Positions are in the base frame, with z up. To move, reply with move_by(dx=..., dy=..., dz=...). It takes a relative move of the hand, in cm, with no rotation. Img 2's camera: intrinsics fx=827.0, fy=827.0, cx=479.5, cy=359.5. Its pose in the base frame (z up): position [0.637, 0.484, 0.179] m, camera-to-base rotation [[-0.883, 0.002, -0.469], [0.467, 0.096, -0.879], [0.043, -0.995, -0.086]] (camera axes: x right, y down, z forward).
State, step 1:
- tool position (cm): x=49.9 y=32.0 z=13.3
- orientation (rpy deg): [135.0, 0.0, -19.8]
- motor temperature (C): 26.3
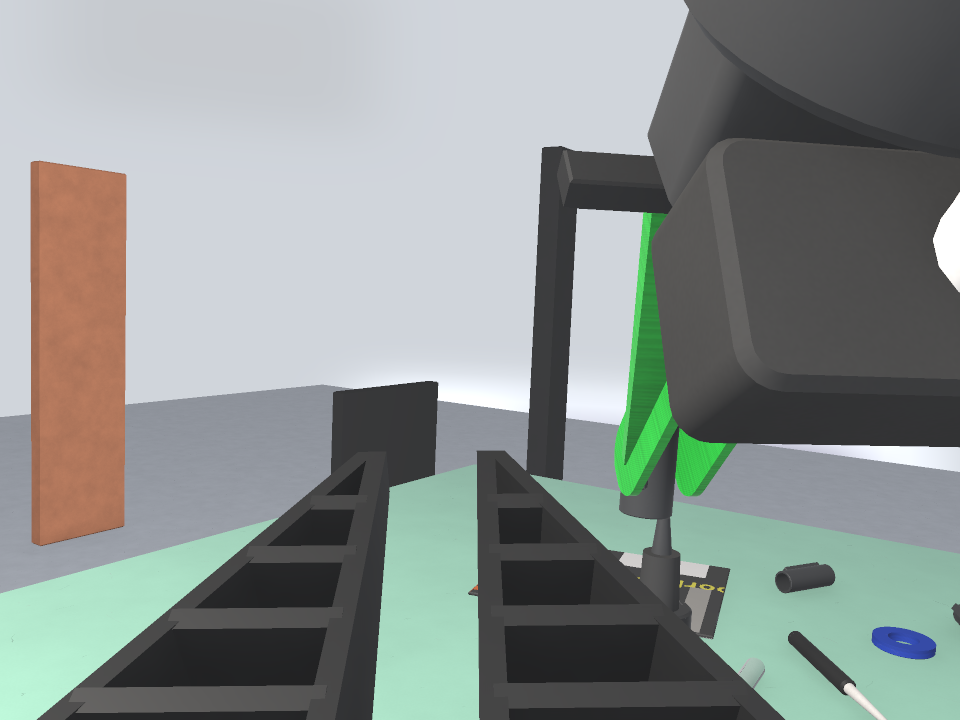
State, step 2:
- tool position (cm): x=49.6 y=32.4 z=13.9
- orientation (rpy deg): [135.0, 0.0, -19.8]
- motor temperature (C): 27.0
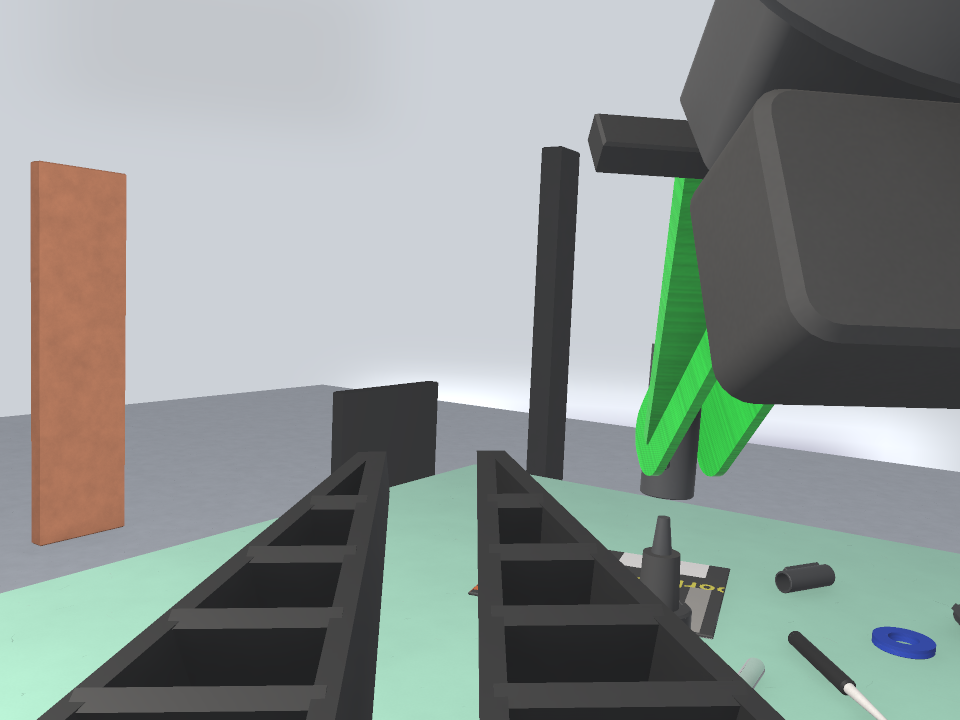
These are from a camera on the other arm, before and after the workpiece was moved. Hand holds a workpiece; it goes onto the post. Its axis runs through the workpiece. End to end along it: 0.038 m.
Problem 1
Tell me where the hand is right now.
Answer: x=49.6 y=32.4 z=13.9
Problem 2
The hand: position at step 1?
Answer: x=49.9 y=32.0 z=13.3
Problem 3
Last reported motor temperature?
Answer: 27.0 C
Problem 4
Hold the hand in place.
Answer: move_by(dx=0.0, dy=0.0, dz=0.0)
